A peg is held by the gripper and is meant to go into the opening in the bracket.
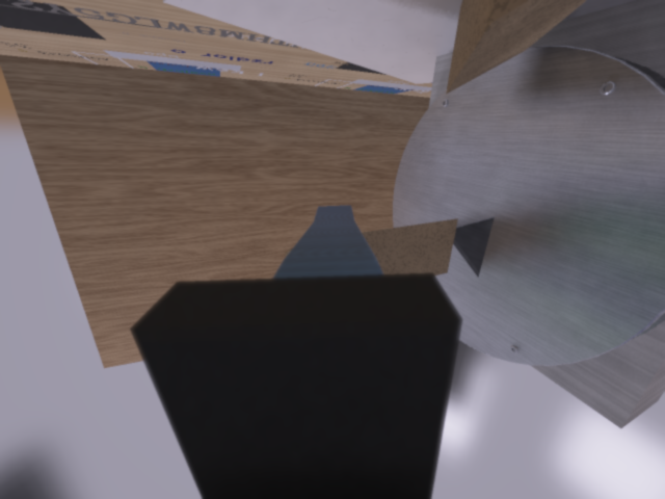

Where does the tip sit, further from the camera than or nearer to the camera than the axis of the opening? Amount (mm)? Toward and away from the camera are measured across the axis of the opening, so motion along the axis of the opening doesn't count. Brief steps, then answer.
Tip at (441, 240), opening at (470, 242)
Gap along the axis ≈ 11.6 mm
Pushed straight in, it lands at (455, 238)
Its miss has a component of 14.3 px further from the camera
Scale that way ≈ 1.38 px/mm
Offset = 14.3 / 1.38 = 10.4 mm
So: Further, 10.4 mm

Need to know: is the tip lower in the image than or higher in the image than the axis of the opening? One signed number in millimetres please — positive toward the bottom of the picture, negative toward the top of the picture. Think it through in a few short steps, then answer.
Tip at (441, 240), opening at (470, 242)
Gap along the axis ≈ 11.6 mm
Pushed straight in, it lands at (455, 238)
Its miss has a component of 5.5 px toward the top of the picture
Scale that way ≈ 1.68 px/mm
Offset = 5.5 / 1.68 = 3.3 mm
So: -3.3

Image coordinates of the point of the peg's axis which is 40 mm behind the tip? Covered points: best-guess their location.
(385, 251)

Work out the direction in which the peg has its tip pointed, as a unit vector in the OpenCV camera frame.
[0.91, -0.15, 0.39]

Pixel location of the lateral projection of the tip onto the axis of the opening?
(455, 244)

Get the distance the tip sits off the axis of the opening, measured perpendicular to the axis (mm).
10.9 mm
